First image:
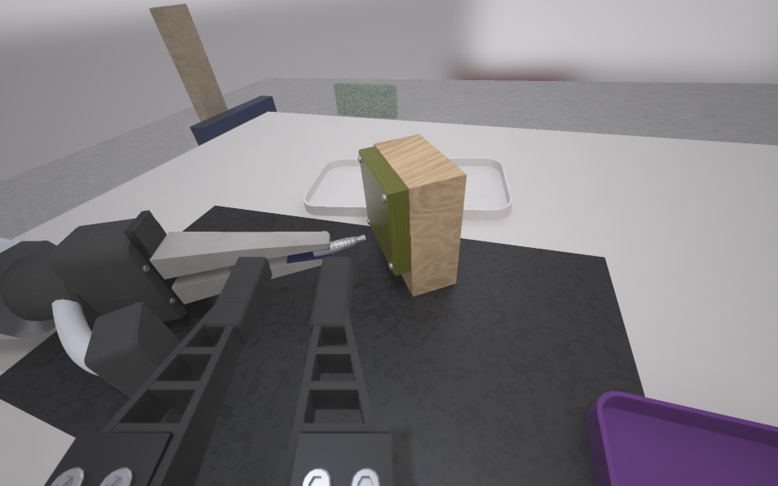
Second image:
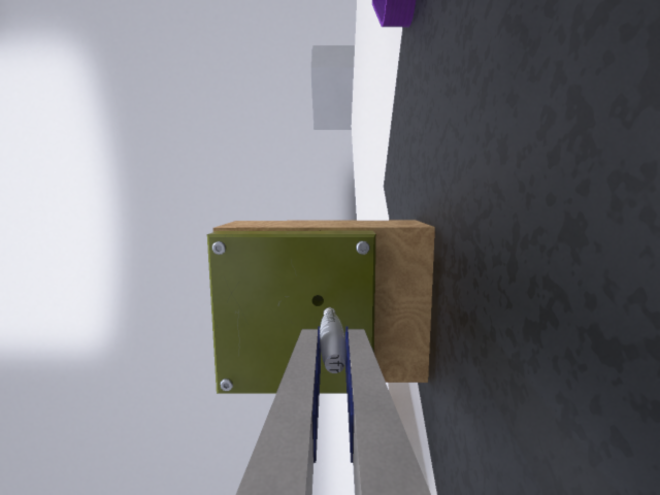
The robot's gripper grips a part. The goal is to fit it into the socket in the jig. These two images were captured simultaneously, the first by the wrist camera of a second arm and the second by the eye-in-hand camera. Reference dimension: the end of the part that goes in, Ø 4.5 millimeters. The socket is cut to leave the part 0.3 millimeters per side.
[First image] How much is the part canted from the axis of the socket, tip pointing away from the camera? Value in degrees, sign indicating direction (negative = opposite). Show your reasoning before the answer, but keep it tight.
If it were straight, the part would be seen about 83° from end-on
It's seen about 84° from end-on
Its back end leans 84 - 83 = 1° away from the camera, so its tip points towards the camera
Answer: -1
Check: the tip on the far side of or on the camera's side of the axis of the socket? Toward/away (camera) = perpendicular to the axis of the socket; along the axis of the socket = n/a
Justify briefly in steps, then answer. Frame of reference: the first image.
The first image: tip at (365, 237), socket at (380, 228)
The second image: tip at (329, 313), socket at (317, 300)
Let g be the gap along the axis, d the offset away from the first image's camera, and s the offset downward in the first image
s ≈ 3.3 mm
In the first image it looks 12.8 mm out along the axis: 0.98 g + 0.18 d = 12.8
In the second image it looks 5.2 mm across the axis (right is positive): 0.73 d + 0.69 s = 5.2
Solving: g = 12.3 mm, d = 4.0 mm
Answer: Far side
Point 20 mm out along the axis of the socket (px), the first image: (354, 235)
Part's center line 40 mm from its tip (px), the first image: (314, 252)
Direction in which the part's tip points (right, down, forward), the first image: [0.95, -0.29, 0.14]
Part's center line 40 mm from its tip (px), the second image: (334, 363)
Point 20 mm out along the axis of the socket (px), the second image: (315, 317)
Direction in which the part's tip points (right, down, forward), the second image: [-0.04, -0.16, 0.99]
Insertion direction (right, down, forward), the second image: [0.01, -0.16, 0.99]
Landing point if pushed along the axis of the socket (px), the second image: (329, 303)
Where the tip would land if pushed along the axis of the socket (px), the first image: (380, 233)
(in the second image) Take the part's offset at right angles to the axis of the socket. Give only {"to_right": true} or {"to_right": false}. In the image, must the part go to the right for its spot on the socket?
{"to_right": false}
